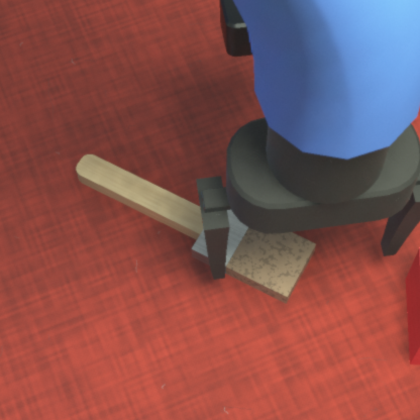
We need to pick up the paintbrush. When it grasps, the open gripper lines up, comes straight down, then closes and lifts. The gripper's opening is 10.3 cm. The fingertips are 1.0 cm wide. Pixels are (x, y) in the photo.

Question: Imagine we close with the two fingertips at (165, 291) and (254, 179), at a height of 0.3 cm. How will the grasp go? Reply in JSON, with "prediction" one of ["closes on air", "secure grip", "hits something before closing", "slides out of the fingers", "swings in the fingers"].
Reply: {"prediction": "secure grip"}
